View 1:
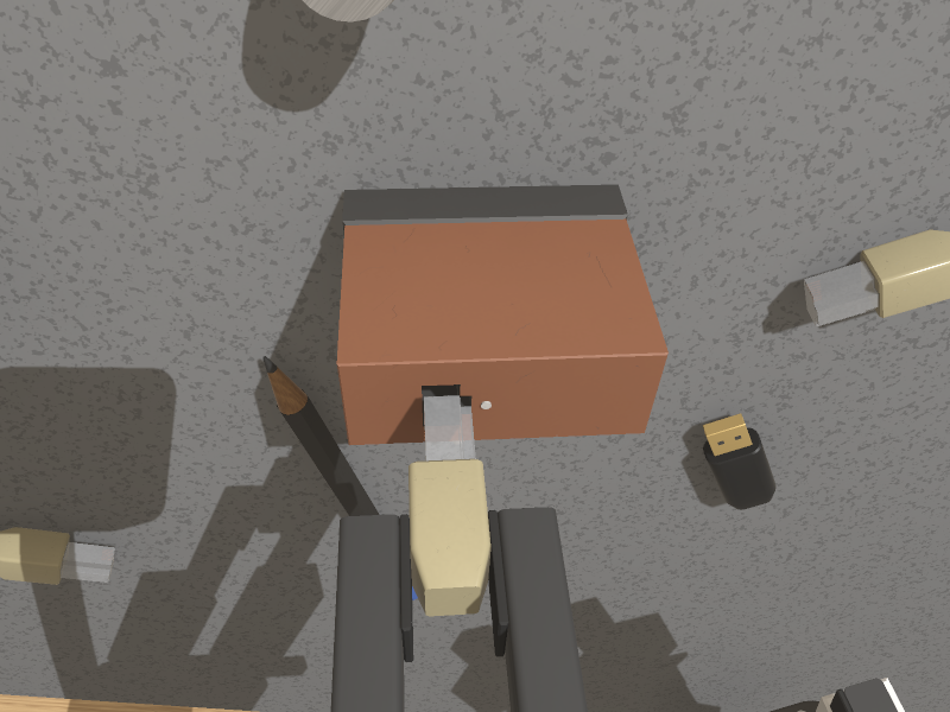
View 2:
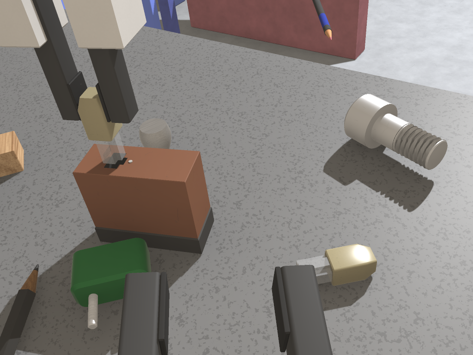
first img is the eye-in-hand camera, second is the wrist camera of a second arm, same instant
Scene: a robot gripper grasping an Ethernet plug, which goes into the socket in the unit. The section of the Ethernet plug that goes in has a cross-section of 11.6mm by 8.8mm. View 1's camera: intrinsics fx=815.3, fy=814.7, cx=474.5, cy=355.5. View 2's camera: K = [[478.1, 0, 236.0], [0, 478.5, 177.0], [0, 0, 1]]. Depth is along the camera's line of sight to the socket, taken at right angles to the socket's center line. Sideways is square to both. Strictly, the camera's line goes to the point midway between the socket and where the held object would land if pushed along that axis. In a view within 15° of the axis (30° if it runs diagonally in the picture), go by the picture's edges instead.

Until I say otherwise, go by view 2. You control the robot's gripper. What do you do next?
It's lined up and straight, so slide it straight in.
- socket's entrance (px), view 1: [441, 406]
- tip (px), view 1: [441, 414]
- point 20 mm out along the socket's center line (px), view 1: [446, 495]
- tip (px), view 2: [114, 156]
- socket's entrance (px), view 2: [115, 160]
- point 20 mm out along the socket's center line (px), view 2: [104, 128]
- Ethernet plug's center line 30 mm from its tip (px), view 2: [97, 106]
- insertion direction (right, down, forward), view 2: [0.10, 0.75, 0.65]
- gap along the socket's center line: 2.3 mm
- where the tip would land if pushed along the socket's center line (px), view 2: [115, 160]
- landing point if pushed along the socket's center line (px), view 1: [441, 405]
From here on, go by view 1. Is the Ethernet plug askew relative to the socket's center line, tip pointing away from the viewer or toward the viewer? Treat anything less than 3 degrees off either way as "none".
none
